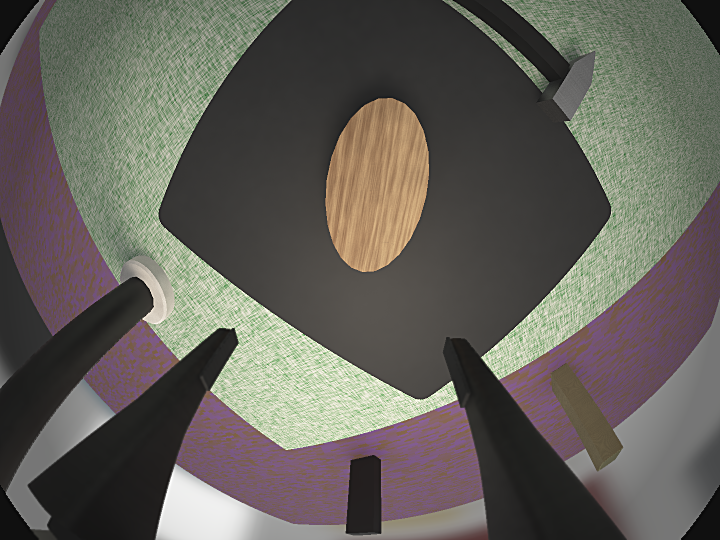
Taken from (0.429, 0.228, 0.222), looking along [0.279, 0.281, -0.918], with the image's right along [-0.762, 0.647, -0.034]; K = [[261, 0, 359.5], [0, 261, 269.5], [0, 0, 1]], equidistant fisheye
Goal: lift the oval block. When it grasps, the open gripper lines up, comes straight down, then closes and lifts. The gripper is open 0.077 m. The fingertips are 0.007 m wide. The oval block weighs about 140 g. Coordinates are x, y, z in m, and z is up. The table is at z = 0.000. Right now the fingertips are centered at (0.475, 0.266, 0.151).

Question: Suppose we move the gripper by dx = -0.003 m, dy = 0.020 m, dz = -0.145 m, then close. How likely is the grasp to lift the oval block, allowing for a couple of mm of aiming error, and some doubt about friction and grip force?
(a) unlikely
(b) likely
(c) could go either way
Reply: c

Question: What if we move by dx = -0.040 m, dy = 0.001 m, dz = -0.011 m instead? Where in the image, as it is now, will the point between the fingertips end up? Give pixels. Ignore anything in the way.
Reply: (427, 266)

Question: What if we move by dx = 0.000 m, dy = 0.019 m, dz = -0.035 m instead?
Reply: (370, 322)

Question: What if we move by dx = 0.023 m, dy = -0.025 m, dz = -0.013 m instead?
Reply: (258, 309)

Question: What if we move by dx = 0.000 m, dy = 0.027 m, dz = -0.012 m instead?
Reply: (382, 363)
